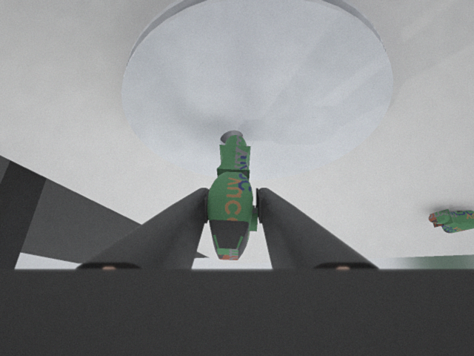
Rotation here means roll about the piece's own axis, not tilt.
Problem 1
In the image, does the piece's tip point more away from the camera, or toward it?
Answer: Away
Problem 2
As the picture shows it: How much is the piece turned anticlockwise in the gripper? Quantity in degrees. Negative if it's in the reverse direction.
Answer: -0.2
